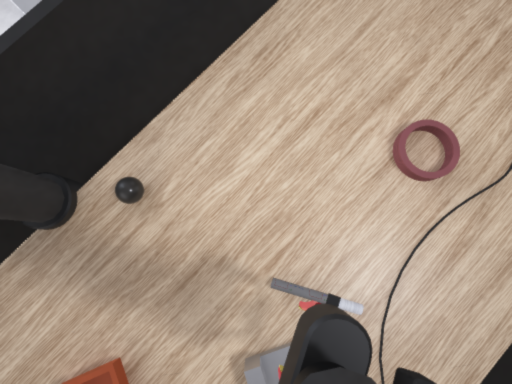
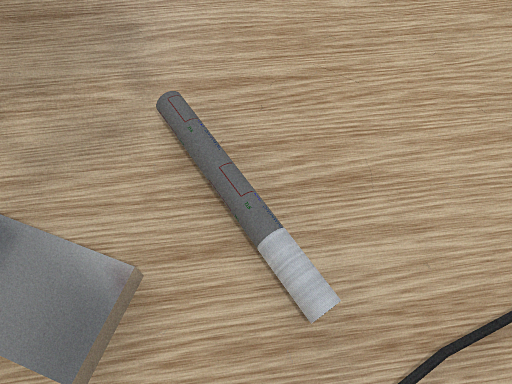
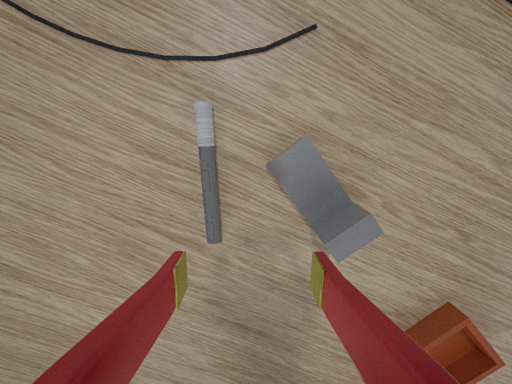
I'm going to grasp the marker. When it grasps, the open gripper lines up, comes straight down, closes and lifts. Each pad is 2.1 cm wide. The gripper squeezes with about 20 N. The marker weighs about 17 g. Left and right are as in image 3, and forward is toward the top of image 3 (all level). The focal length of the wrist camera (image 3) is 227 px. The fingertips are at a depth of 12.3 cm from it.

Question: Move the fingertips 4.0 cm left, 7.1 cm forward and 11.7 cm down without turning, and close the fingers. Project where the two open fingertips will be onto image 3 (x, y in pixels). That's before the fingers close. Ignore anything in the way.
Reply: (173, 136) and (242, 137)

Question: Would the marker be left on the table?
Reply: No
